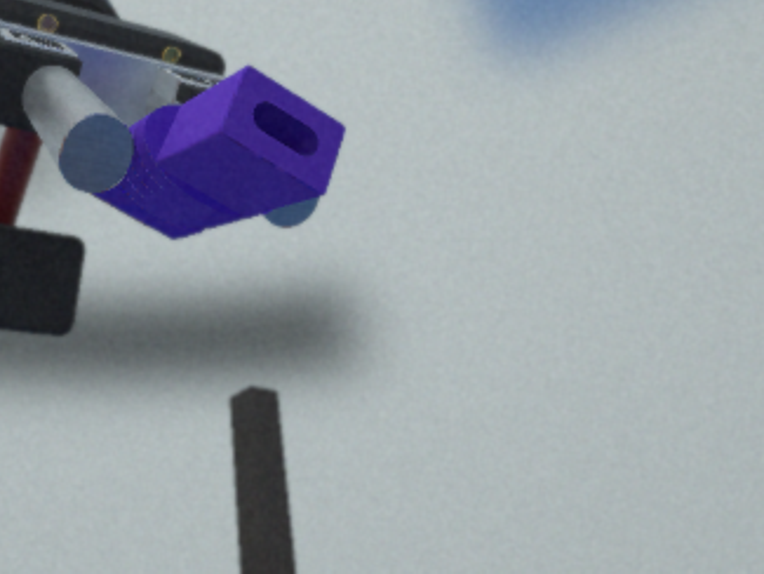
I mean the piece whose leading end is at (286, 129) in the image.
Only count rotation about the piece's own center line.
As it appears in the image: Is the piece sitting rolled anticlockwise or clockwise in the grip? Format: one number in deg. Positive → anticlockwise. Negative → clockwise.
-19

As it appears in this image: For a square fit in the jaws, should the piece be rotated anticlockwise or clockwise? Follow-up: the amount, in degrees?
Anticlockwise, 19 degrees
